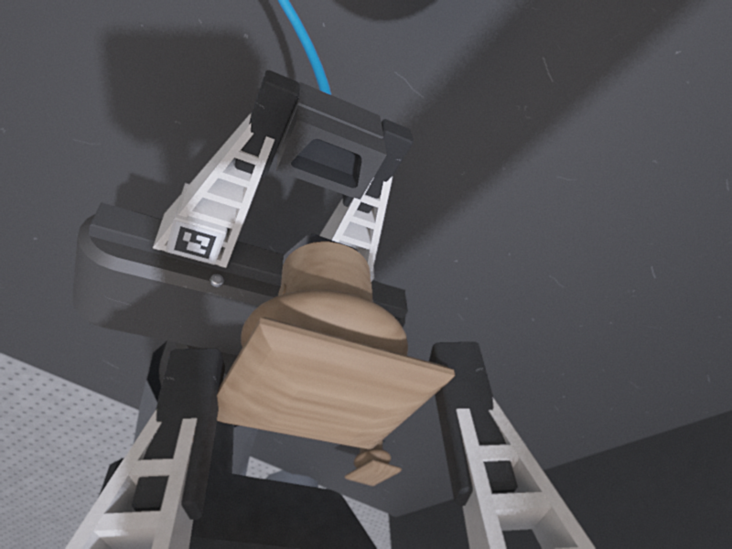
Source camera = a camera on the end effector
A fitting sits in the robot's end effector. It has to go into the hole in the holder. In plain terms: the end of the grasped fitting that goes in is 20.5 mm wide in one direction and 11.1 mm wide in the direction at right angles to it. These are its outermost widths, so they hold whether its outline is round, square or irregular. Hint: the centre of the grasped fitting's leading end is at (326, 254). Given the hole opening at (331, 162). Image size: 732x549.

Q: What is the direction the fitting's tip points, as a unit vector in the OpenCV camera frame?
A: [-0.06, -0.72, 0.70]
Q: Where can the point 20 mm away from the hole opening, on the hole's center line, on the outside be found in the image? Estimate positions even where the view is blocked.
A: (332, 206)
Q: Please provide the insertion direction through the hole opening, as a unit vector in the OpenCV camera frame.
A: [-0.06, -0.72, 0.69]
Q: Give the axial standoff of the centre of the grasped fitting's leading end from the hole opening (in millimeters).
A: 26 mm
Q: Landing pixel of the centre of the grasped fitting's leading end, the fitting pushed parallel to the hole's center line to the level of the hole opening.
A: (325, 195)
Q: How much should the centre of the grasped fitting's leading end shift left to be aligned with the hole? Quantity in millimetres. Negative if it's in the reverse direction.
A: -2
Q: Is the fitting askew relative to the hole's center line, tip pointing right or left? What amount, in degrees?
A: 0°
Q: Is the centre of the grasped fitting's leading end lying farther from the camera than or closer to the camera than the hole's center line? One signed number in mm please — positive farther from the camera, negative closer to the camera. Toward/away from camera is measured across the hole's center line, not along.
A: 11
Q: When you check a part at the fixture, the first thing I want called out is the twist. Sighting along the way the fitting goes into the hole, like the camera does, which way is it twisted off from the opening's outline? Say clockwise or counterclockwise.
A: clockwise
